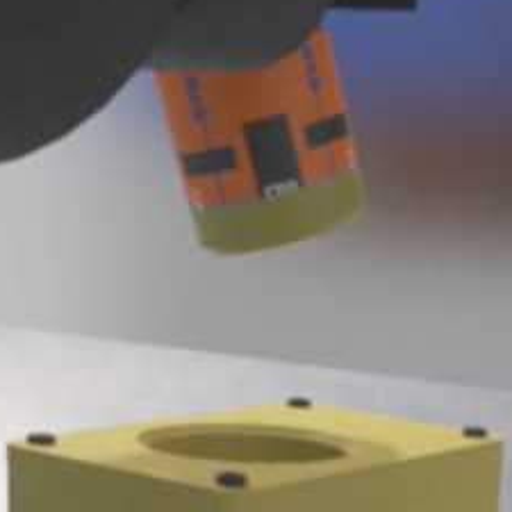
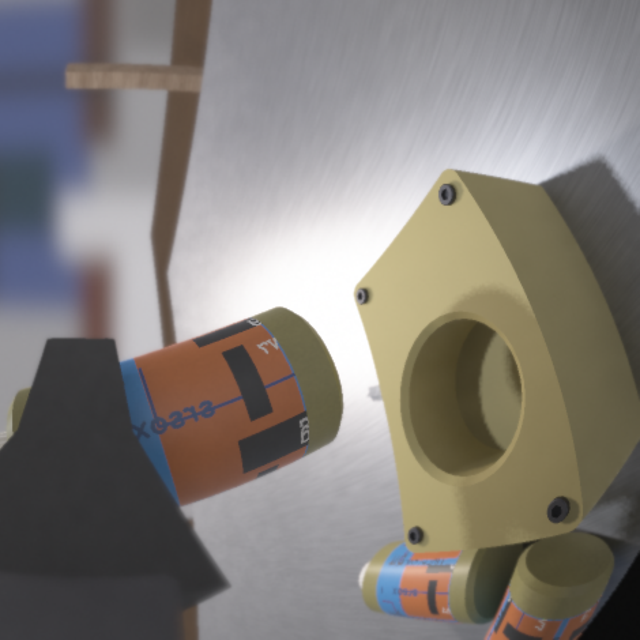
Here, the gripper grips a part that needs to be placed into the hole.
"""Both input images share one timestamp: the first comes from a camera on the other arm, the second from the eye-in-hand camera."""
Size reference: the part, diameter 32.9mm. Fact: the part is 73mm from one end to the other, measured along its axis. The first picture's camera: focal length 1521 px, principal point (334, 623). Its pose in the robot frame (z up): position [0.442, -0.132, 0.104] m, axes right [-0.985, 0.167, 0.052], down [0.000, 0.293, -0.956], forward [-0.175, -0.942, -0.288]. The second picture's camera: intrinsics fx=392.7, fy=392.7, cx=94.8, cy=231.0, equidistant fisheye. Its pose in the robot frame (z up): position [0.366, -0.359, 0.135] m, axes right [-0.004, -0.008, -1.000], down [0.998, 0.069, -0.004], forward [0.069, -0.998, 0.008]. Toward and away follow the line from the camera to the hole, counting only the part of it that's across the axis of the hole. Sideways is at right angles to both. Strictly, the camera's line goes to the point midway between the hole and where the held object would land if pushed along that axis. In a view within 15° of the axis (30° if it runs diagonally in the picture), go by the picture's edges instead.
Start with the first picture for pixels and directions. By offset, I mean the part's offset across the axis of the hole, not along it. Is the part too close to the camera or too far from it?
Too far

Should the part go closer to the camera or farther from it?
Closer

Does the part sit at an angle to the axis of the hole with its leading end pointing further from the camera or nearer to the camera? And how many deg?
further, 5°

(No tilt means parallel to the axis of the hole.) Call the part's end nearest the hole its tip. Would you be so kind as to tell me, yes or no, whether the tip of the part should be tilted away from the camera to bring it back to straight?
No

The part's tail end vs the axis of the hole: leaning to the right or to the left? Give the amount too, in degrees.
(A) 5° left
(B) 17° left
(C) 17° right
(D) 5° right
B

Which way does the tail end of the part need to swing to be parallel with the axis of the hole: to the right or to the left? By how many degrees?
right, 17°

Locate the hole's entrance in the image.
(248, 441)

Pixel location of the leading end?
(284, 234)

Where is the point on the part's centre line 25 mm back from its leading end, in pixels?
(251, 100)

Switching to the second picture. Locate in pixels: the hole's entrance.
(454, 401)

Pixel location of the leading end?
(306, 373)

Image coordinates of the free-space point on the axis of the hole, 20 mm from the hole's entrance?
(399, 420)

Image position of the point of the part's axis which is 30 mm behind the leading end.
(177, 425)

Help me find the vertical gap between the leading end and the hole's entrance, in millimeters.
37.4 mm

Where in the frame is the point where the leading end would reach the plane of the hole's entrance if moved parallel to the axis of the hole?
(422, 352)

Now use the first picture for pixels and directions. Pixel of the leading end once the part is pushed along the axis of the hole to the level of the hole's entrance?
(276, 428)
